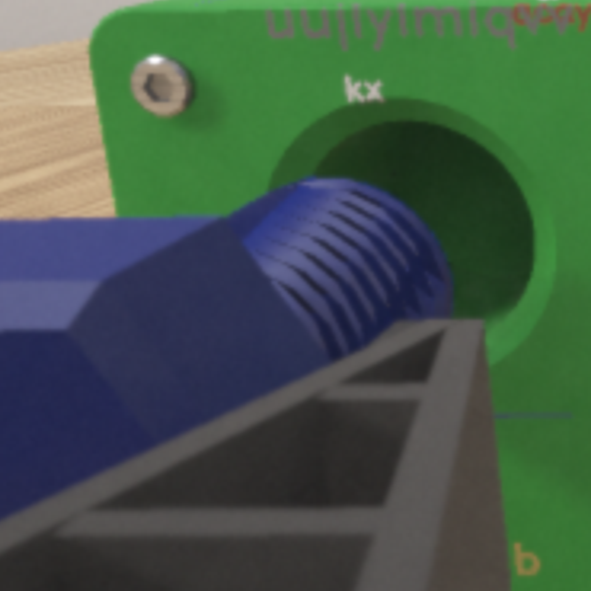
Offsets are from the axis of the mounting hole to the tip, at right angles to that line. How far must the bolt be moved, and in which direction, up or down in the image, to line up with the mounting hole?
1.3 mm up
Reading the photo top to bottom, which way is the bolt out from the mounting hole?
Toward the bottom
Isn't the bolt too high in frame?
No
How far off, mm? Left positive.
2.4 mm
